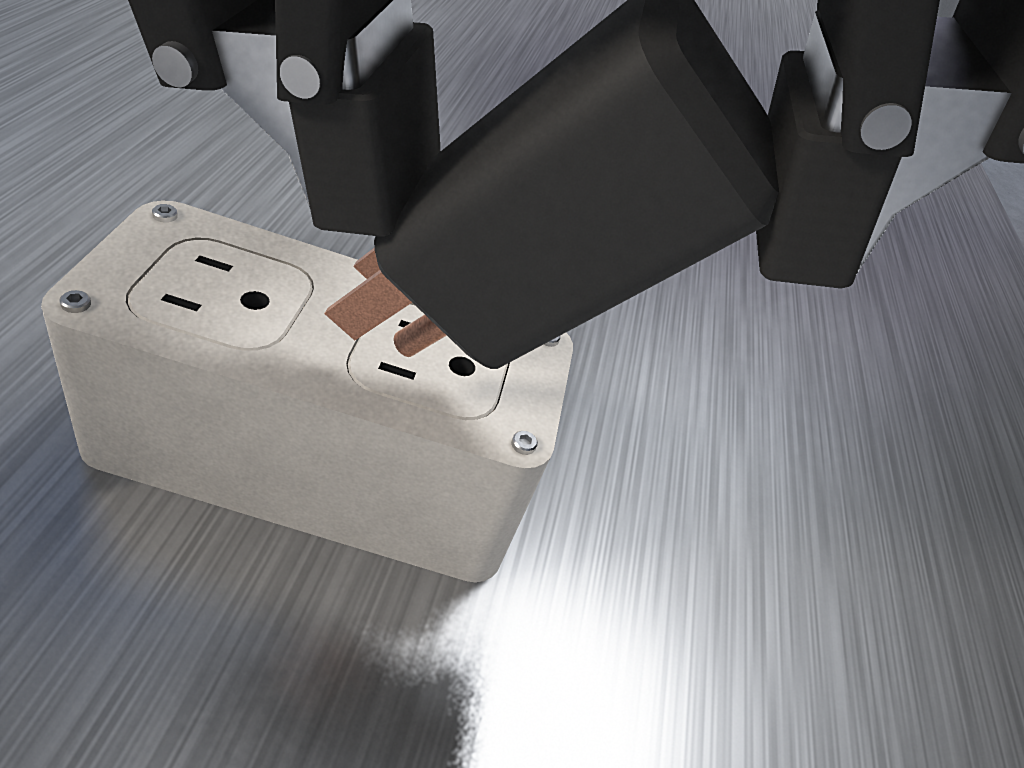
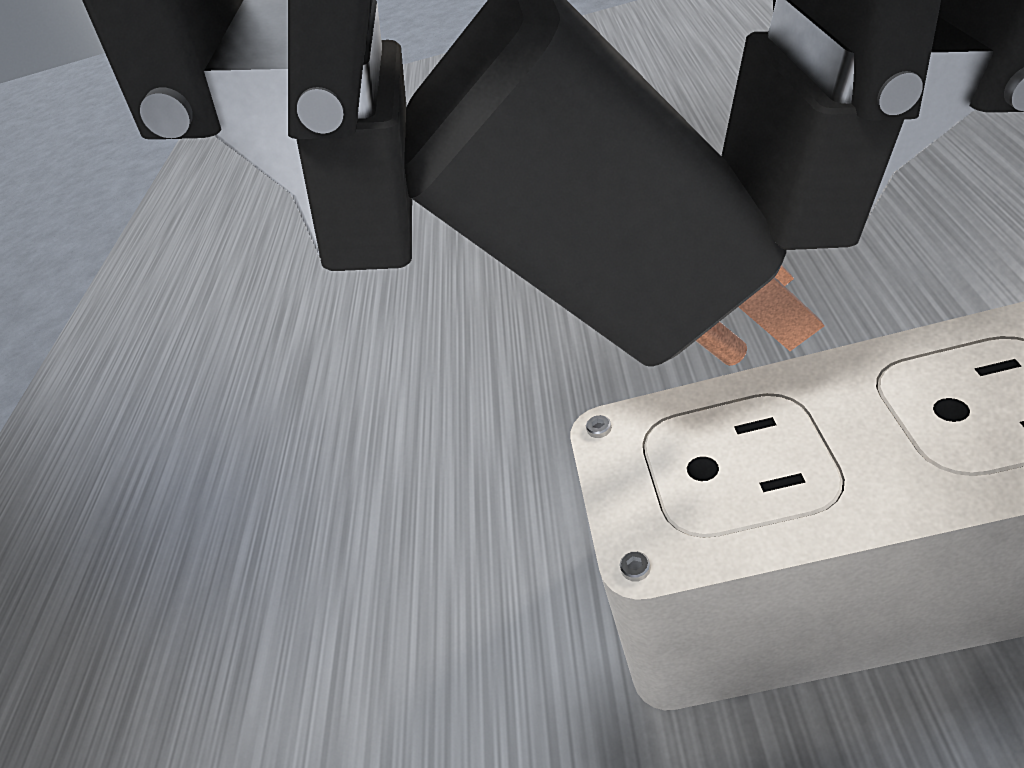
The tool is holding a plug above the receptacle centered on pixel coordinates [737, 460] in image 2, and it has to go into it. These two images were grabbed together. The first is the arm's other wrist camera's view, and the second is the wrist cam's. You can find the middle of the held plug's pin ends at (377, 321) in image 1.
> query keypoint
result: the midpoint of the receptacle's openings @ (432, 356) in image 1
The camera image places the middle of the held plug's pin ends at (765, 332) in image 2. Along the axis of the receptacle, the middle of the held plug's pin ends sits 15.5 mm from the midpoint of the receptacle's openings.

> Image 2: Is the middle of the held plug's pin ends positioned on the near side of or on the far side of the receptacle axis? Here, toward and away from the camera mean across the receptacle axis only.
Far side
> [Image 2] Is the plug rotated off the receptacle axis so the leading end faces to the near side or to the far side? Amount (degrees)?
Far side, 10°
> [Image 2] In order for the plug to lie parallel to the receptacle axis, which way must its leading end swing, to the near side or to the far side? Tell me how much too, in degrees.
Near side, 10°
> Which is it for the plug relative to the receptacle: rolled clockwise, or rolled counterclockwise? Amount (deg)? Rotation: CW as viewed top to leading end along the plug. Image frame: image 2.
0°
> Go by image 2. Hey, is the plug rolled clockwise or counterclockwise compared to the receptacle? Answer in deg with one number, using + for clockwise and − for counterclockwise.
0
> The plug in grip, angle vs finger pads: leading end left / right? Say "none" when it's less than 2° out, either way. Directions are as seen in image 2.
Right
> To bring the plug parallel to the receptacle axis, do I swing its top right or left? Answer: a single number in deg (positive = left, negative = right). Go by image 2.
-33
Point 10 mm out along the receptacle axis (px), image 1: (442, 318)
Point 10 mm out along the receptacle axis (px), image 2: (735, 420)
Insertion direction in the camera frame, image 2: [0.23, 0.70, 0.67]
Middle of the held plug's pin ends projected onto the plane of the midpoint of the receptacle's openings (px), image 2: (766, 397)
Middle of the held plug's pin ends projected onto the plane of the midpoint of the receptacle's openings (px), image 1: (366, 385)
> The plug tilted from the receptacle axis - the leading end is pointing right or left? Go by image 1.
Left
